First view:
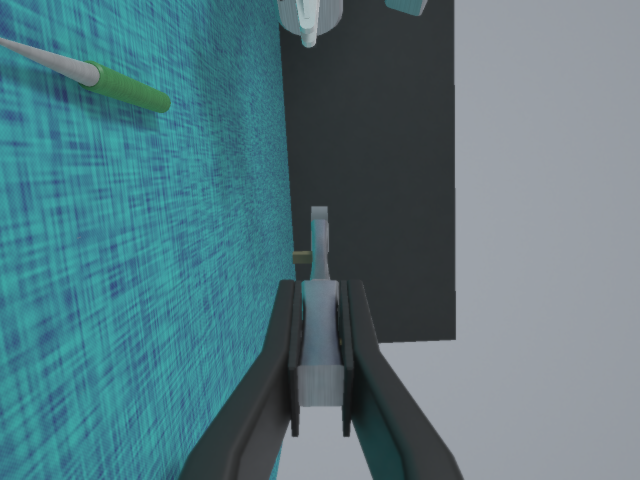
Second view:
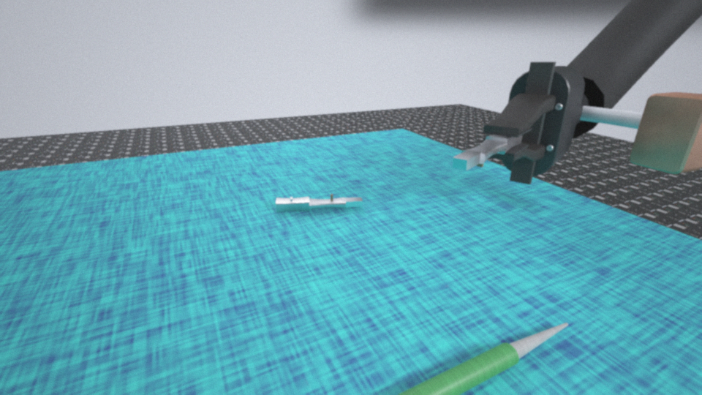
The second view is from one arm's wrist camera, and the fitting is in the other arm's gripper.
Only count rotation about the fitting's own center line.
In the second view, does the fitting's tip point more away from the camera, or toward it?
Toward
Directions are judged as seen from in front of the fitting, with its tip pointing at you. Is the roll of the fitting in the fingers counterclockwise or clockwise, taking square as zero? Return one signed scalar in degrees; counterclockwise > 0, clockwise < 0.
0
